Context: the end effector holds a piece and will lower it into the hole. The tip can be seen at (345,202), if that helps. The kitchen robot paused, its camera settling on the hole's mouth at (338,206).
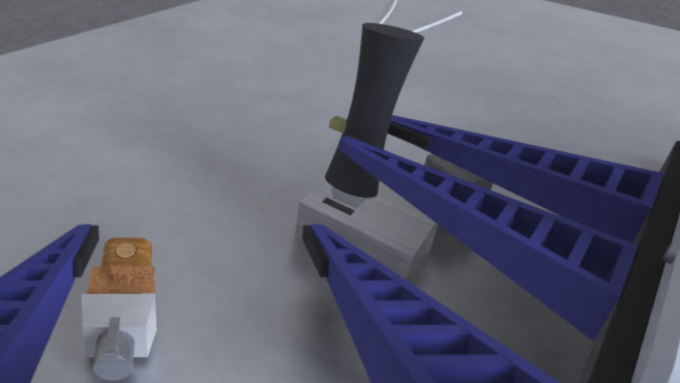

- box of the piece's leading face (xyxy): [333, 195, 358, 208]
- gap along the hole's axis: 6.5 mm
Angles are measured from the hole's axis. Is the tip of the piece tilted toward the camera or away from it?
toward
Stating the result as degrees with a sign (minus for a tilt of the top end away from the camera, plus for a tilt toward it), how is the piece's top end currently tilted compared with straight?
-7.4°
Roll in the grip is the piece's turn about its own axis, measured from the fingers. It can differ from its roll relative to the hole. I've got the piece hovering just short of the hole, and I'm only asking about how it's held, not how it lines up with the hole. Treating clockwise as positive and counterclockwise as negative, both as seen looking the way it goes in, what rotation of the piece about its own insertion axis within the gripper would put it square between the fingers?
8.9°
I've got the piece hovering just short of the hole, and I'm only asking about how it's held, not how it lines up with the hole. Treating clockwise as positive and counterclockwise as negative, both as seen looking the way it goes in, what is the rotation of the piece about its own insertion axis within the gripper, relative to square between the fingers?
-8.9°
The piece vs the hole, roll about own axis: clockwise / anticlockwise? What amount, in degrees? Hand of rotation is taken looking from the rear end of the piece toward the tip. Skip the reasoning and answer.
anticlockwise, 4.2°
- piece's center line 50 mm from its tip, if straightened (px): (368,86)
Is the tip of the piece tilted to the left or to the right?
The tip is tilted to the left.
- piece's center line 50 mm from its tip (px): (379,81)
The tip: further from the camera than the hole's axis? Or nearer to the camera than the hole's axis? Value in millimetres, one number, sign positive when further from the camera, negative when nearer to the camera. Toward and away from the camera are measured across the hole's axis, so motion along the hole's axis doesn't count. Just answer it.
-4.6
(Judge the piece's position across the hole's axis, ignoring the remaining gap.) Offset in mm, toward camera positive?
4.6 mm
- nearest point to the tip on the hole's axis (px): (340,193)
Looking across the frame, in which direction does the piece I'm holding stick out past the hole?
To the right.
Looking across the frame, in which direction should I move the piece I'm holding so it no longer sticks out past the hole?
To the left.
